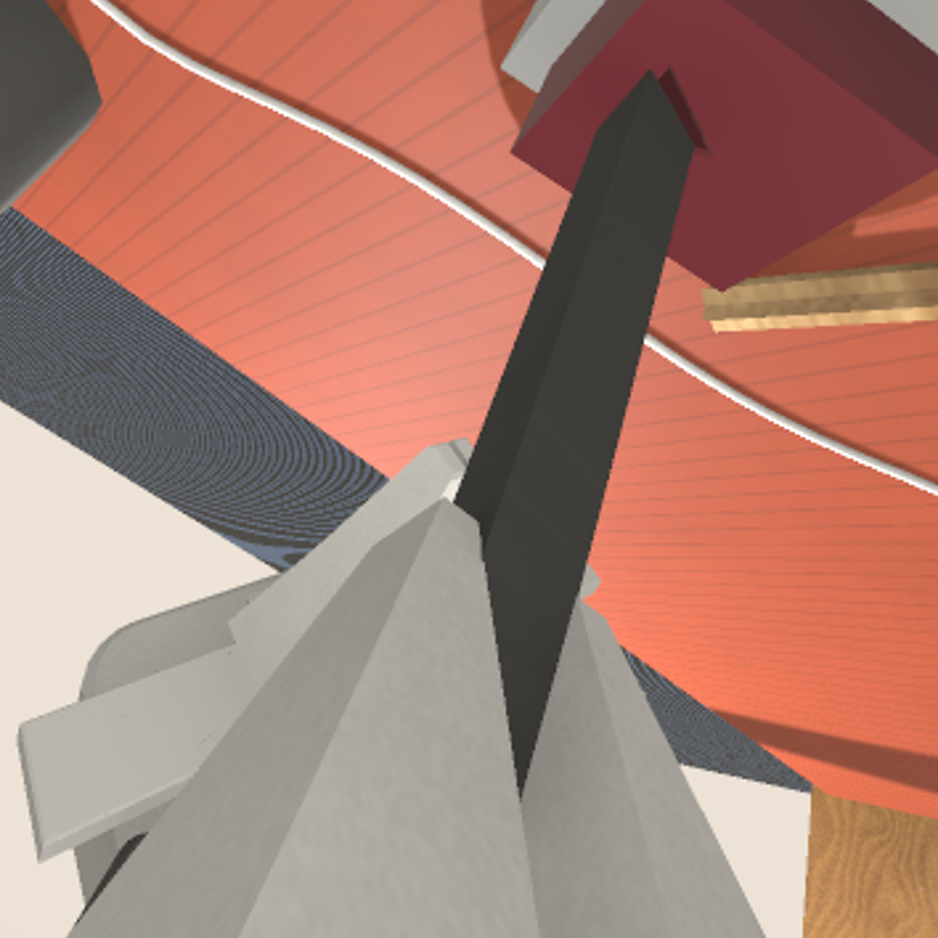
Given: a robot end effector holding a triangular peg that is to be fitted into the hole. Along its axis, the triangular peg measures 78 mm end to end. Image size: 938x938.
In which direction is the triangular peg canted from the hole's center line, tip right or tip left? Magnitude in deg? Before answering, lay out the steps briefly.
Tip at (646, 115)
50 mm back along its center line: (536, 448)
If it were straight, that would be at (536, 448)
The difference has a component of 0.1 px right
At about 10.72 px/mm, that's 0.1 / 10.72 = 0.0 mm
Its back end leans asin(0.0 / 50) = 0° that way
Final answer: 0°
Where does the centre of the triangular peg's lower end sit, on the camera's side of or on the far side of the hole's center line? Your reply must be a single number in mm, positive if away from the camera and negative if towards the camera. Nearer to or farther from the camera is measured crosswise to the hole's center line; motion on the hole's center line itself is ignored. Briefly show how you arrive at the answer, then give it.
Tip at (646, 115), hole at (659, 120)
Gap along the axis ≈ 1.1 mm
Pushed straight in, it lands at (648, 110)
Its miss has a component of 6.3 px towards the camera
Scale that way ≈ 5.68 px/mm
Offset = 6.3 / 5.68 = 1.1 mm
Final answer: -1.1
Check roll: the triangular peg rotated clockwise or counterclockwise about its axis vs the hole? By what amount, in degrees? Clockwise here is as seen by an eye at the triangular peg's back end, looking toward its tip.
Counterclockwise, 3°
